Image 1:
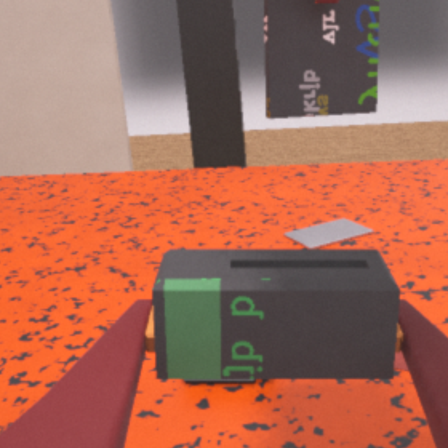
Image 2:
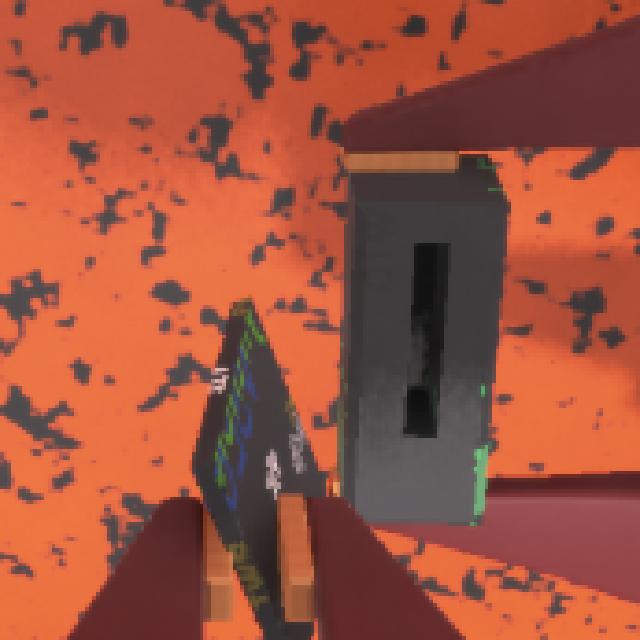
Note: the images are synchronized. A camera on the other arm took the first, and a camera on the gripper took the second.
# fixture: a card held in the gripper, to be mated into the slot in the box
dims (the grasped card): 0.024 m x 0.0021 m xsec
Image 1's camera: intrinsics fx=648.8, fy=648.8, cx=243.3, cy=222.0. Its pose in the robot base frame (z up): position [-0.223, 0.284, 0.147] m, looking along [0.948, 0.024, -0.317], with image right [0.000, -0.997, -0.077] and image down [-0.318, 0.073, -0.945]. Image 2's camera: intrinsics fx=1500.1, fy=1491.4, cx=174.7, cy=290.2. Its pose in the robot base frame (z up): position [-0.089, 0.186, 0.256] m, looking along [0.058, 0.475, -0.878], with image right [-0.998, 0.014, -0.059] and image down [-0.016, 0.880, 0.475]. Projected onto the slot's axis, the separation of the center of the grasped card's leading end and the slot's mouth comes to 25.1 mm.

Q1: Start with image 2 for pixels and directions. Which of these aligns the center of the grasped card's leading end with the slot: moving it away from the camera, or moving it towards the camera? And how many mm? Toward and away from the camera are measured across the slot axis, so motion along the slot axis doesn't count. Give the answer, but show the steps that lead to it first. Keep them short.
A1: Image 2: leading end at (281, 396), slot at (426, 342)
Image 1: leading end at (322, 115), slot at (298, 263)
Let g be the gap along the axis, d the offset away from image 2's camera, and s the offset to the right in image 2
s ≈ -16.6 mm
In image 2 it looks 2.5 mm out along the axis: 0.45 g + 0.89 d + 0.09 s = 2.5
In image 1 it looks 30.1 mm out along the axis: 0.93 g - 0.09 d - 0.37 s = 30.1
Solving: g = 25.0 mm, d = -8.1 mm
Final answer: away, 8.1 mm
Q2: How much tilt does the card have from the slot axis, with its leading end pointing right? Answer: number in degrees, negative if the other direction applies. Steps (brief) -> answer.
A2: Leading end at (281, 396)
30 mm back along its center line: (253, 567)
If it were straight, that would be at (284, 560)
The difference has a component of 31.9 px left
At about 11.63 px/mm, that's 31.9 / 11.63 = 2.7 mm
Its rear end leans asin(2.7 / 30) = 5° that way, so its leading end points right
Final answer: 5
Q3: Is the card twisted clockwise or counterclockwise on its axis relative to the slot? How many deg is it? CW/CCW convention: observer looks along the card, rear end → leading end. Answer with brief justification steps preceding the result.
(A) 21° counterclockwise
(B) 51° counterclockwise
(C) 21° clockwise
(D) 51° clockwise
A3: Across its leading end, its midline runs from (272, 399) to (291, 394)
Matched to the slot, that would run from (271, 396) to (291, 397)
So it's rolled about 21° counterclockwise
Final answer: A
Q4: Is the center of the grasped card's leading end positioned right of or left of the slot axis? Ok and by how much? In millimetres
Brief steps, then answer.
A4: Leading end at (281, 396), slot at (426, 342)
Gap along the axis ≈ 25.1 mm
Pushed straight in, it lands at (280, 298)
Its miss has a component of 139.9 px left
Scale that way ≈ 8.42 px/mm
Offset = 139.9 / 8.42 = 16.6 mm
Final answer: left, 16.6 mm
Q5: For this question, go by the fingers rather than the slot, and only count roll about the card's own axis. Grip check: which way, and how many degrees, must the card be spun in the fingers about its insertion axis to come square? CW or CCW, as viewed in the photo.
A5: CW 21°
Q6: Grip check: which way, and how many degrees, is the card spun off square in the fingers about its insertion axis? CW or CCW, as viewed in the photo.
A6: CCW 21°
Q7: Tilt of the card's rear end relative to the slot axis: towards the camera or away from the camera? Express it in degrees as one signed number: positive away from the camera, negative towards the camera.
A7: 1
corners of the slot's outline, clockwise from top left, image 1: (230, 259), (365, 259), (369, 267), (229, 267)
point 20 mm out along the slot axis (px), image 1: (301, 160)
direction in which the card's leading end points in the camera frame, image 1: [0.03, 0.97, 0.23]
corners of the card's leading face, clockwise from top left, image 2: (232, 300), (251, 295), (328, 488), (309, 492)
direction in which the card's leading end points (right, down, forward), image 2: [0.15, -0.43, 0.89]
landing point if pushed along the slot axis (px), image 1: (318, 232)
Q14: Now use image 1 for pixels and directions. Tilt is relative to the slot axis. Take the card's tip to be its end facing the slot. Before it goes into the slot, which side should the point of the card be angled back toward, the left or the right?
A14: It should be angled back toward the left.
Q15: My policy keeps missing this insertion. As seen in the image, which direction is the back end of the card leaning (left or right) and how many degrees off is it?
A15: Left, 2 degrees
